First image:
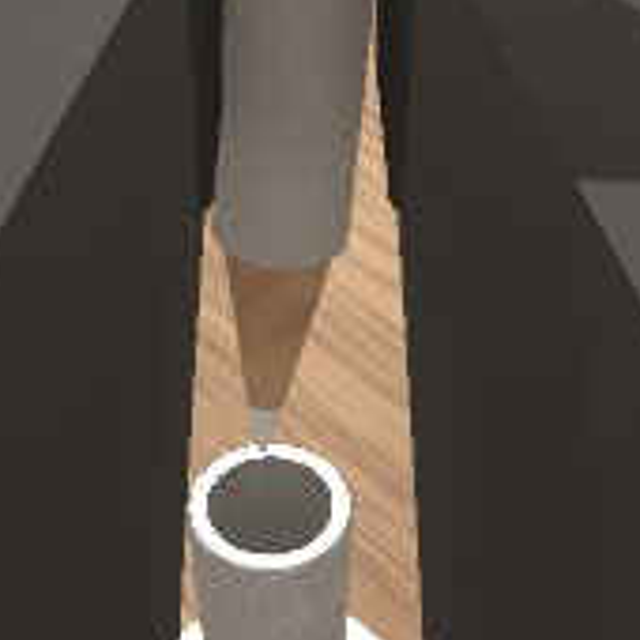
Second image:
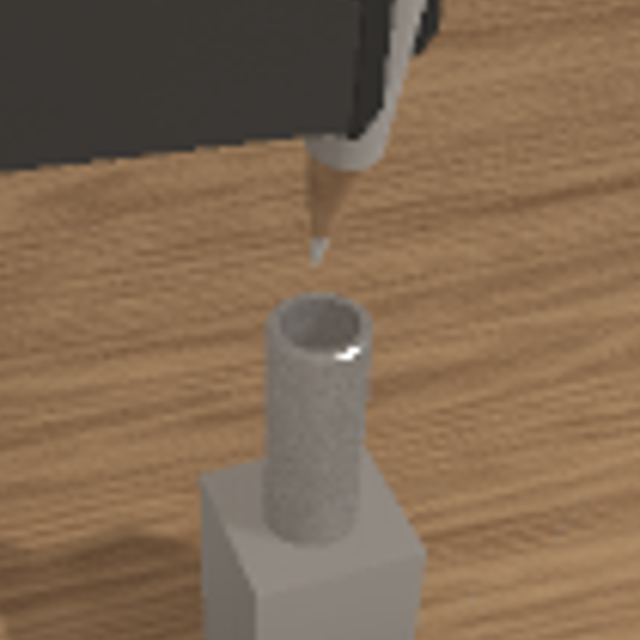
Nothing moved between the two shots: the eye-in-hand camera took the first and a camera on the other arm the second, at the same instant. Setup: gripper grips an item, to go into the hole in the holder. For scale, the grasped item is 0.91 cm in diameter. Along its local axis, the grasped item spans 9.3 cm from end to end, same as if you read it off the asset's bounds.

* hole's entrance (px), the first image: [269, 504]
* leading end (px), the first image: [261, 448]
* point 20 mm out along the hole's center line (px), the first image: [264, 331]
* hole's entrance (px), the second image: [319, 323]
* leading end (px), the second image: [314, 261]
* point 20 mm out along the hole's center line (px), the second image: [326, 186]
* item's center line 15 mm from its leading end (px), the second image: [337, 166]
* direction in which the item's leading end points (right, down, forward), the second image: [-0.11, 0.52, 0.84]
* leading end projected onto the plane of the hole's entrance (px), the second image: [311, 319]
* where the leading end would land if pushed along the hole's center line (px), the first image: [264, 517]

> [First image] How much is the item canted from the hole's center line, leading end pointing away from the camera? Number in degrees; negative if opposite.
-10

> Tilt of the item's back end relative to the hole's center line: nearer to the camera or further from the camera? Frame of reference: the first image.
further

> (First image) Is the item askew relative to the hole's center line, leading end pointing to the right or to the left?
left

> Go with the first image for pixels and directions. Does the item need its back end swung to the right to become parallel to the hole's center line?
no
